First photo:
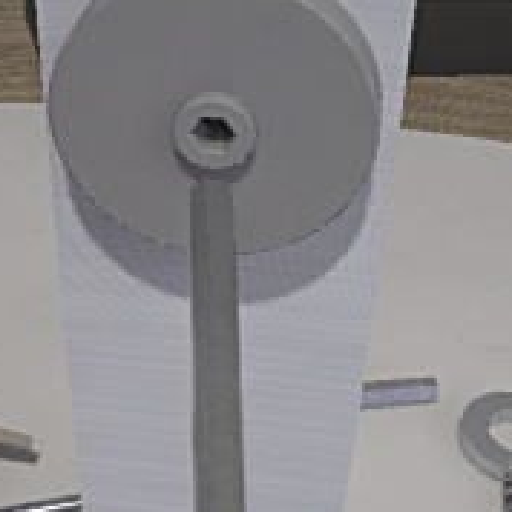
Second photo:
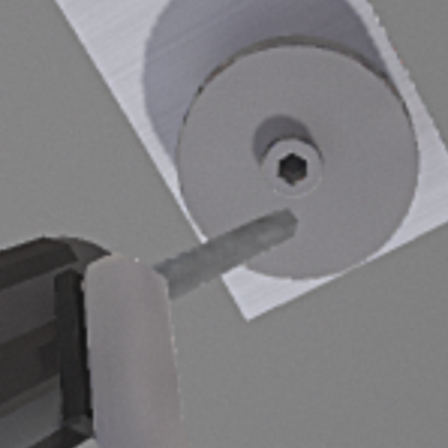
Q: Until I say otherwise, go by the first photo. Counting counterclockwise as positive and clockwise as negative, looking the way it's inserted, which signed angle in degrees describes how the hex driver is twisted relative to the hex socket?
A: -16°
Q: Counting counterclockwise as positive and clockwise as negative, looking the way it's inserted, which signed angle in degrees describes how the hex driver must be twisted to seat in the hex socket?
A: 16°
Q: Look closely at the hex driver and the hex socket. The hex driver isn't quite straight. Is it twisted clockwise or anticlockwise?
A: clockwise
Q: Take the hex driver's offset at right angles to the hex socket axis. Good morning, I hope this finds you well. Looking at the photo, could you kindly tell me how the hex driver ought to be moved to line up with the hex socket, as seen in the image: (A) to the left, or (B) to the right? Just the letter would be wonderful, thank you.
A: A
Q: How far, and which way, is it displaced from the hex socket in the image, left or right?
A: 1.9 mm right
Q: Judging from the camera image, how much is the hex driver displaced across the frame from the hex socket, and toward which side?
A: 1.9 mm toward the right
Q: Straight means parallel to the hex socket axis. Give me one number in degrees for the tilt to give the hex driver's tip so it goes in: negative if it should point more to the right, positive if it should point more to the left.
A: -12°
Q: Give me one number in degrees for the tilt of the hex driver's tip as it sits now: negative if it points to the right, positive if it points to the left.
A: +12°
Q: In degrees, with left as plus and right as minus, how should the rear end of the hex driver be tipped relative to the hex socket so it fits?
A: +12°
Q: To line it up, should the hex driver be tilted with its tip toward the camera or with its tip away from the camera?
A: Tilt it 13° with its tip away from the camera.
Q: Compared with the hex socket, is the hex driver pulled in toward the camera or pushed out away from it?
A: Pulled in
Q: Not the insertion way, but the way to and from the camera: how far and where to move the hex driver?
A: 3.9 mm farther from the camera
